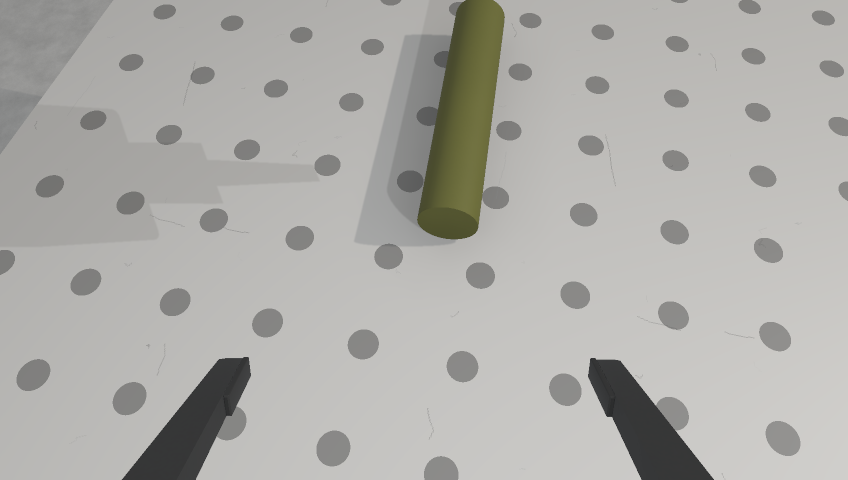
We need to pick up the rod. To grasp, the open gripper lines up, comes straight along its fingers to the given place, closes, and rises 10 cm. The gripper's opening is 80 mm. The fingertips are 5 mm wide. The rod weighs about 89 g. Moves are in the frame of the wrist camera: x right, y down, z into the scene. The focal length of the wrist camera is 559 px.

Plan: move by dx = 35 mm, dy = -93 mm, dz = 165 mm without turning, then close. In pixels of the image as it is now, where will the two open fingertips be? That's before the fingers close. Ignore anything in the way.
(412, 120) and (562, 121)

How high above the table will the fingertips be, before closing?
15 mm

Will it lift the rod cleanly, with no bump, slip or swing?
Yes
